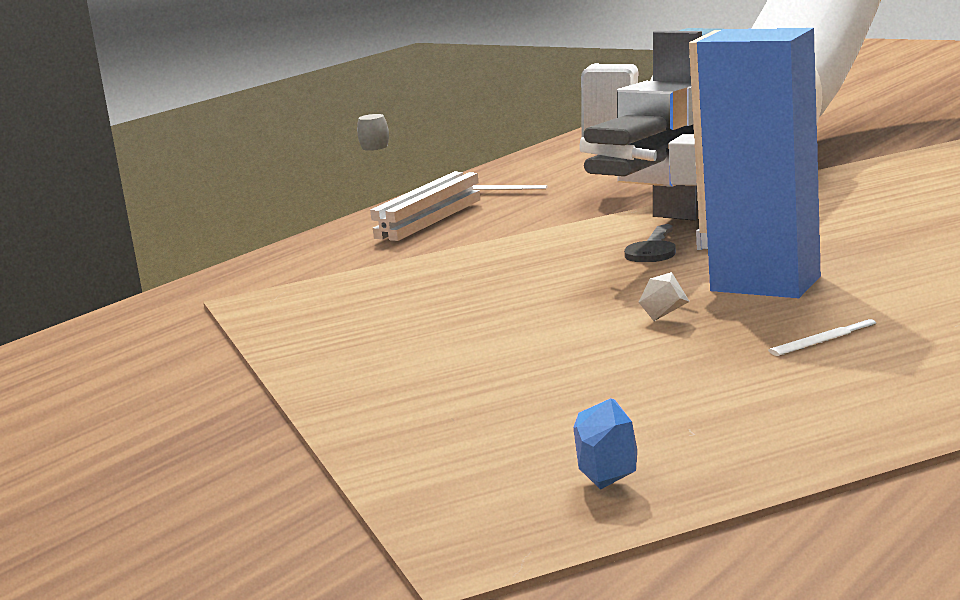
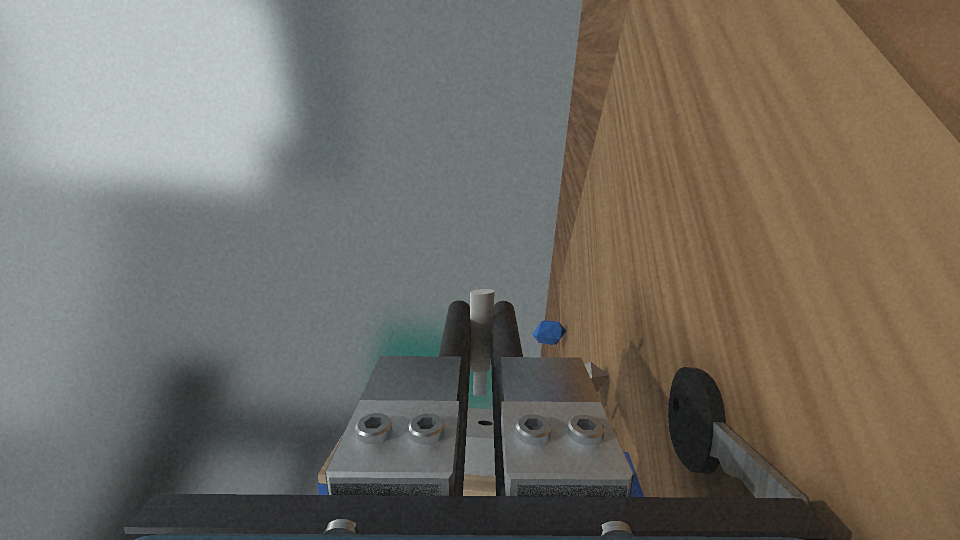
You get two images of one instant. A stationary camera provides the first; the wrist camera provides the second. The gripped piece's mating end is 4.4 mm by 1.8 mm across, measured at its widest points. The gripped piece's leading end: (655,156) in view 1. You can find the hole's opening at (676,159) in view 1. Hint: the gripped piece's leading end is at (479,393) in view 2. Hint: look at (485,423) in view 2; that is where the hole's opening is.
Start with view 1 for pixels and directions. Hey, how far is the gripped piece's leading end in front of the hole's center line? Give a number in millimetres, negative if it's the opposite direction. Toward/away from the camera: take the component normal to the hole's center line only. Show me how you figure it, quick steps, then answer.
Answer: Leading end at (655,156), hole at (676,159)
Gap along the axis ≈ 6.9 mm
Pushed straight in, it lands at (670,156)
Its miss has a component of 6.0 px toward the viewer
Scale that way ≈ 0.96 px/mm
Offset = 6.0 / 0.96 = 6.2 mm
Final answer: 6.2
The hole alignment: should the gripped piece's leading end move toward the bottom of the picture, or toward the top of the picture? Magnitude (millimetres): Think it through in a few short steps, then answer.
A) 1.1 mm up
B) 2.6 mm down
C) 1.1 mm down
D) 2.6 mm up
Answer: Leading end at (655,156), hole at (676,159)
Gap along the axis ≈ 6.9 mm
Pushed straight in, it lands at (670,156)
Its miss has a component of 2.7 px toward the top of the picture
Scale that way ≈ 2.45 px/mm
Offset = 2.7 / 2.45 = 1.1 mm
Final answer: C
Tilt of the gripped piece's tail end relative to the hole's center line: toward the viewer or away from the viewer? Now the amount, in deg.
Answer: 21° away
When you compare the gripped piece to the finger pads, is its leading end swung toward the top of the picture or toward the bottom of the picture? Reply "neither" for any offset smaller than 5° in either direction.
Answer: neither
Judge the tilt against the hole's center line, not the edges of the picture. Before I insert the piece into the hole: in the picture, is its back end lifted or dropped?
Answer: Lifted
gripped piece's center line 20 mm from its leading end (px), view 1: (621,150)
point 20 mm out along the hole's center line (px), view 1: (632,158)
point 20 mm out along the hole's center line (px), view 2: (488,368)
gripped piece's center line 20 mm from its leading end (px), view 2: (480,355)
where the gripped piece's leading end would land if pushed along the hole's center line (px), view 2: (478,411)
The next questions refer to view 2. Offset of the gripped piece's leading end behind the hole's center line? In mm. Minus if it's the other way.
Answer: 5.9
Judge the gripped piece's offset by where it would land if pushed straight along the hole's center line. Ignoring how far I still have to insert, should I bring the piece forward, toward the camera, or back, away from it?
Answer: I should bring it forward.
